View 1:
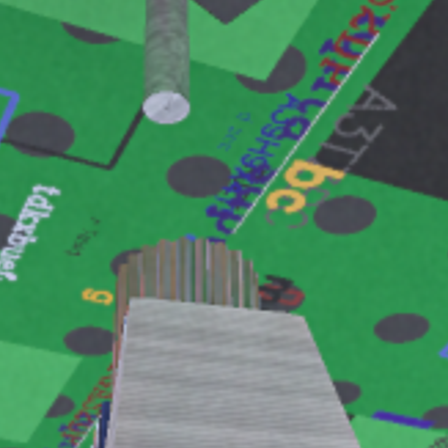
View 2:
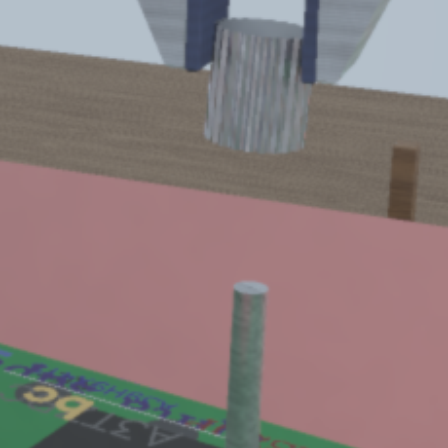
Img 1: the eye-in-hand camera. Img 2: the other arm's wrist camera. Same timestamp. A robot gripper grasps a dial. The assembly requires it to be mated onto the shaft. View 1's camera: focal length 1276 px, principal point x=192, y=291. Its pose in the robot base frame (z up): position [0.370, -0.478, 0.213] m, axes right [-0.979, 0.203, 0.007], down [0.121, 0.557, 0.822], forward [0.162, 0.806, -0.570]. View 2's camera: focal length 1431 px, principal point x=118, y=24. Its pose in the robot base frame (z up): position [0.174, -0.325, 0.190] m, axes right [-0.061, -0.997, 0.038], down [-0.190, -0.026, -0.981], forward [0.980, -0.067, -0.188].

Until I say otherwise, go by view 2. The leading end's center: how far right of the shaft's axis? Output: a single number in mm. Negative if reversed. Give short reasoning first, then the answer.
Leading end at x=254, y=139, shaft at x=250, y=287
Gap along the axis ≈ 25.9 mm
Pushed straight on, it lands at x=245, y=292
Its miss has a component of 5.5 px left
Scale that way ≈ 6.12 px/mm
Offset = 5.5 / 6.12 = 0.9 mm
Answer: -0.9
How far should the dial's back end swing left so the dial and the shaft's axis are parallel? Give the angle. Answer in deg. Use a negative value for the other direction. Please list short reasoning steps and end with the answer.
Leading end at x=254, y=139
10 mm back along its center line: x=260, y=78
If it were straight, that would be at x=257, y=78
The difference has a component of 3.0 px right
At about 6.34 px/mm, that's 3.0 / 6.34 = 0.5 mm
Its back end leans asin(0.5 / 10) = 3° that way, so its leading end points left
Answer: +3
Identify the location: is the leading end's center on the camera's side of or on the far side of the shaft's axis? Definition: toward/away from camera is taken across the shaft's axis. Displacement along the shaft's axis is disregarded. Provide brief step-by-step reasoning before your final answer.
View 2: leading end at x=254, y=139, shaft at x=250, y=287
View 1: leading end at x=187, y=282, shaft at x=166, y=108
Let g be the gap along the axis, d the offset away from view 2's camera, and s the offset to the right in view 2
s ≈ -0.9 mm
In view 2 it looks 23.3 mm out along the axis: 0.93 g + 0.36 d = 23.3
In view 1 it looks 2.5 mm across the axis (right is positive): -1.0 d - 0.05 s = 2.5
Solving: g = 26.0 mm, d = -2.5 mm
Answer: camera's side
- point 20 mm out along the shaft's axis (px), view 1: x=165, y=236
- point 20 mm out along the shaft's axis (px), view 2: x=257, y=170
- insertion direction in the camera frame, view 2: [-0.04, 0.98, 0.19]
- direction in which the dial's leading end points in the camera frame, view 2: [-0.09, 0.98, 0.19]
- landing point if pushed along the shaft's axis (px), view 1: x=186, y=112
